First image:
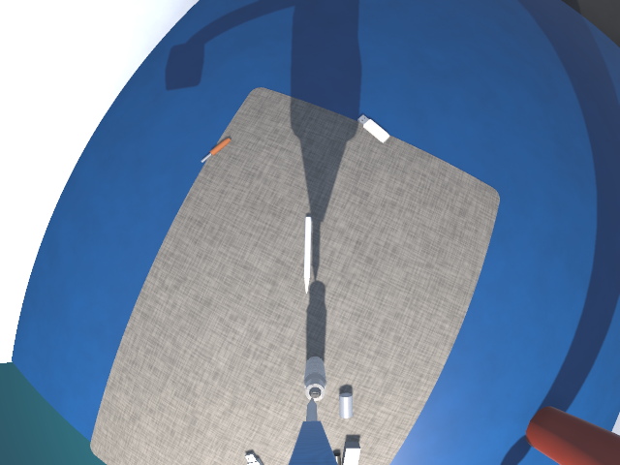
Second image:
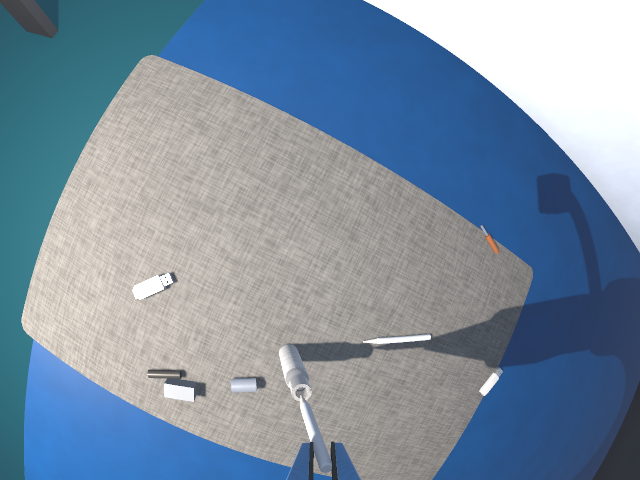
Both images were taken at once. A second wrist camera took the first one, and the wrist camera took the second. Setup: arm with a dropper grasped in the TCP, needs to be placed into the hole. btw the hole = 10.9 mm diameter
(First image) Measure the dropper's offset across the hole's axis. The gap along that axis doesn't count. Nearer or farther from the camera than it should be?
farther
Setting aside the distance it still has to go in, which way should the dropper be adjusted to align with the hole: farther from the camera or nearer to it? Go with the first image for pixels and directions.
Nearer
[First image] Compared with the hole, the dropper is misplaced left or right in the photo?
Left
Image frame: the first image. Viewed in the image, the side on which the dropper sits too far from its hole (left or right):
Left
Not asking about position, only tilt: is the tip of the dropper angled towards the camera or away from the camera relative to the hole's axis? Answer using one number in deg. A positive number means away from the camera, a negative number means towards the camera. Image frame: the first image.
0
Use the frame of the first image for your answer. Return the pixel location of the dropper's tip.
[312, 398]
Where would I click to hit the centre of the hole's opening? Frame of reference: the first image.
[315, 392]
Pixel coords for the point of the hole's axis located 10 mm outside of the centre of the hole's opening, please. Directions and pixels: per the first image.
[315, 396]
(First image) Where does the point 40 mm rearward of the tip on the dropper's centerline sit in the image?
[311, 416]
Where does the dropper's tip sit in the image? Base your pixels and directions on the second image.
[301, 395]
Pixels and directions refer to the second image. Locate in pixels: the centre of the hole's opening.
[301, 392]
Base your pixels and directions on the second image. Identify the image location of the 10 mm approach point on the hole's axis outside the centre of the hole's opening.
[303, 398]
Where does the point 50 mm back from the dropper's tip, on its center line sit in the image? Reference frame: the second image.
[312, 428]
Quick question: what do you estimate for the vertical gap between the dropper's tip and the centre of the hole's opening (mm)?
10 mm
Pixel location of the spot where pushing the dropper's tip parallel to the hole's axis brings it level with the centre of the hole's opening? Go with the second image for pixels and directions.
[299, 390]
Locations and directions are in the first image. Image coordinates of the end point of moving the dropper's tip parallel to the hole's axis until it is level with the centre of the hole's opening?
[312, 394]
